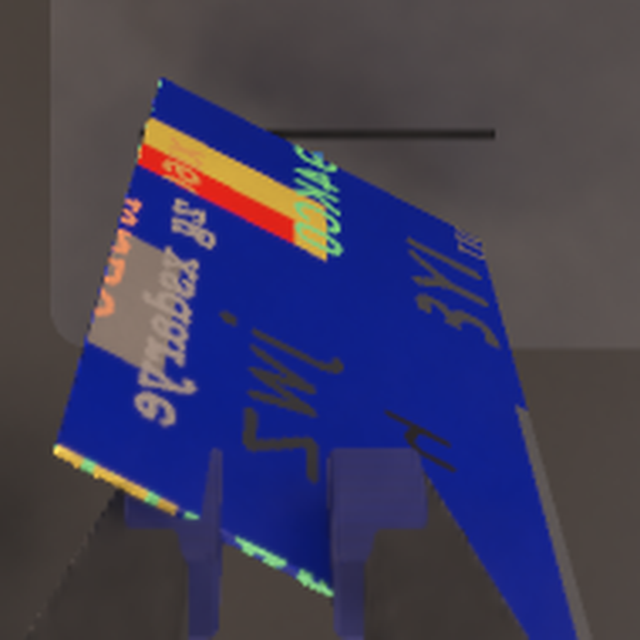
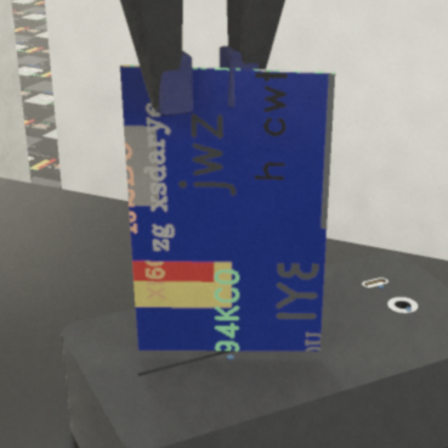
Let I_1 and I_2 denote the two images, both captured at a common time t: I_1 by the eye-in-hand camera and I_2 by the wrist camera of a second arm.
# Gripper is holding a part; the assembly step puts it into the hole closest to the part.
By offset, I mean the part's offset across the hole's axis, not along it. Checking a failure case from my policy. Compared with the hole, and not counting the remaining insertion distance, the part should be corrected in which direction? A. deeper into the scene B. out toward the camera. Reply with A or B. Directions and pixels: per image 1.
B

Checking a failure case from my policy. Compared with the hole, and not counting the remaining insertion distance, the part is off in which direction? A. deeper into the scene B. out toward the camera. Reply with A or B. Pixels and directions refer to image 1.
A

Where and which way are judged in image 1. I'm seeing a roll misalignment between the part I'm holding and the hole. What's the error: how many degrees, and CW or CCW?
27° CW

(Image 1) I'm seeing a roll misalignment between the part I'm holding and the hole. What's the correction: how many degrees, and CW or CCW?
27° CCW

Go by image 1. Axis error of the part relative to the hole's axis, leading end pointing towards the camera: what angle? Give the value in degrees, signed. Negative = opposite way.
1

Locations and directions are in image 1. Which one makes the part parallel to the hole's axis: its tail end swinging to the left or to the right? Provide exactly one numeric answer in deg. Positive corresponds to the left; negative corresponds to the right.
-1

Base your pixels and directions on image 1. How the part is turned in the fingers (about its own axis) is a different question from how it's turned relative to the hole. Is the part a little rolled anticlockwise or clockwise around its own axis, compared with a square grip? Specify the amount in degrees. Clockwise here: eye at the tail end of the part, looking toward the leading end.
clockwise, 27 deg
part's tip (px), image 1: (319, 160)
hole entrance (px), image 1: (317, 134)
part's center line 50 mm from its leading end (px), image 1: (326, 351)
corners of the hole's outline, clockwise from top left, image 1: (144, 129), (490, 129), (490, 139), (144, 139)
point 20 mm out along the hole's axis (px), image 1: (322, 191)
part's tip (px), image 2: (230, 350)
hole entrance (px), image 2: (225, 351)
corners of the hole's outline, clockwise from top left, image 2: (139, 372), (300, 330), (303, 332), (141, 375)
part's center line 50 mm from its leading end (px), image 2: (229, 198)
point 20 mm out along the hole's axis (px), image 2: (225, 294)
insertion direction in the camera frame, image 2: [-0.06, 0.89, 0.46]
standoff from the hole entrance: 2.2 mm
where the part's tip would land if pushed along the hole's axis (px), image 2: (230, 356)
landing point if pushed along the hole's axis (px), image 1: (318, 154)
